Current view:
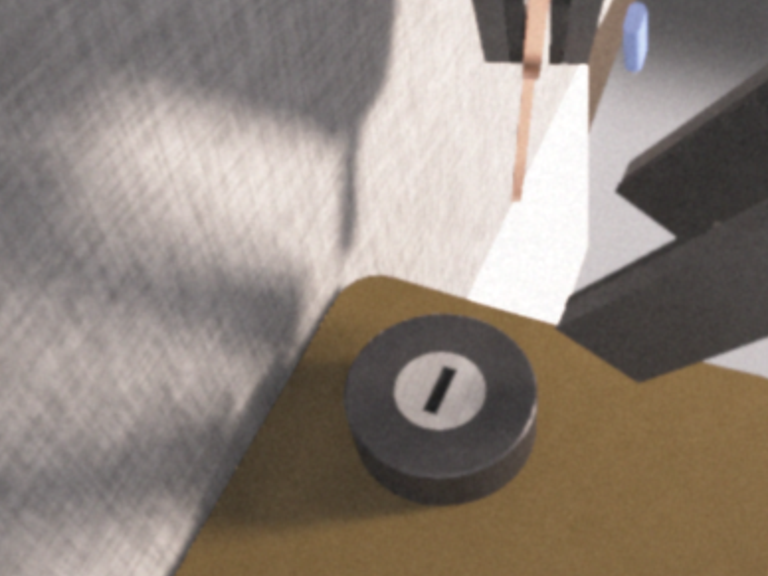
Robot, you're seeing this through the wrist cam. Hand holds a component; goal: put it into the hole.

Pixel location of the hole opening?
(440,390)

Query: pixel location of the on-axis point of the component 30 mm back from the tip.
(531,53)

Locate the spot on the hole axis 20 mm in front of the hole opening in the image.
(431,320)

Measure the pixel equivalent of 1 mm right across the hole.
6.1

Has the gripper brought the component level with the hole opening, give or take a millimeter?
Yes

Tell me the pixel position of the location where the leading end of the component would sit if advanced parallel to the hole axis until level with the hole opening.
(516,201)

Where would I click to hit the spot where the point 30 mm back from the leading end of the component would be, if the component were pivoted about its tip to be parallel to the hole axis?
(517,79)

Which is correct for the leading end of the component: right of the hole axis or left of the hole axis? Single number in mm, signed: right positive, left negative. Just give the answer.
15

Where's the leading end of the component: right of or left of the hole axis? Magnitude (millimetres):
Right, 15 mm

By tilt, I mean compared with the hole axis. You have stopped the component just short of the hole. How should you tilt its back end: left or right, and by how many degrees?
Left, 6°

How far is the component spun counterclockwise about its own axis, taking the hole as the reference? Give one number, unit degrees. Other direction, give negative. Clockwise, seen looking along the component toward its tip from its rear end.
17

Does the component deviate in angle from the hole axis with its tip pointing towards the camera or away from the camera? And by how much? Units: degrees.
Towards, 19°

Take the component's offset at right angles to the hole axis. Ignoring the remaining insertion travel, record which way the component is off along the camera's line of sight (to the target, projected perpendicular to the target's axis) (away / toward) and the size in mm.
Away, 42 mm

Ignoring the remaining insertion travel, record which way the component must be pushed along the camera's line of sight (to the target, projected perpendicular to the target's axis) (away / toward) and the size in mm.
Toward, 42 mm

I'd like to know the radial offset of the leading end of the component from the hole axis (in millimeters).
44 mm
